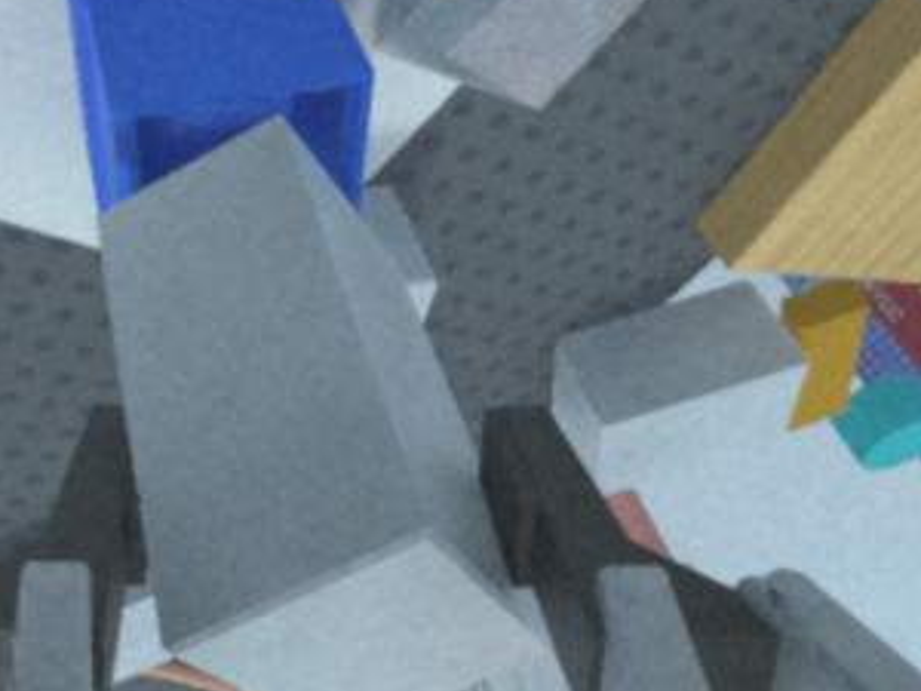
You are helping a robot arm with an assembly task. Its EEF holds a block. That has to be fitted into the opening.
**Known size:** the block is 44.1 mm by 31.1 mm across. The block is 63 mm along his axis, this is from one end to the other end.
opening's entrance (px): (244, 214)
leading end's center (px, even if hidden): (256, 240)
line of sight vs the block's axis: 50°
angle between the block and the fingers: 28°
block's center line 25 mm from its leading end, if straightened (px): (299, 372)
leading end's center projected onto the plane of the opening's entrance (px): (243, 201)

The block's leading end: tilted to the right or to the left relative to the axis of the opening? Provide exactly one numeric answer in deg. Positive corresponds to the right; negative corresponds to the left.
+1

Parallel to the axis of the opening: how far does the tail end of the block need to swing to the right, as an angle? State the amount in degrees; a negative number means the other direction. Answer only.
+1

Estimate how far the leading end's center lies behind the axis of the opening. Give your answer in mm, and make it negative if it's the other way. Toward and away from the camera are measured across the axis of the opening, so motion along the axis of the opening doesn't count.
-3.0

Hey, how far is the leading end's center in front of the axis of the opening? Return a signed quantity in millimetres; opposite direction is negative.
+3.0

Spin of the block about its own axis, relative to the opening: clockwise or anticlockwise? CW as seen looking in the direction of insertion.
anticlockwise

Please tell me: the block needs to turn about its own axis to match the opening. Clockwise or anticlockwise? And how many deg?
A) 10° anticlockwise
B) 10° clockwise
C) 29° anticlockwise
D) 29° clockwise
D

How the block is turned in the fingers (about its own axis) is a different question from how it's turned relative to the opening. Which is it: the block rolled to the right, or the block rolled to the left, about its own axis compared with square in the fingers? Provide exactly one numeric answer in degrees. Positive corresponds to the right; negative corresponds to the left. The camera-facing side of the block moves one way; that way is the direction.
-29
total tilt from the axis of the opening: 1°
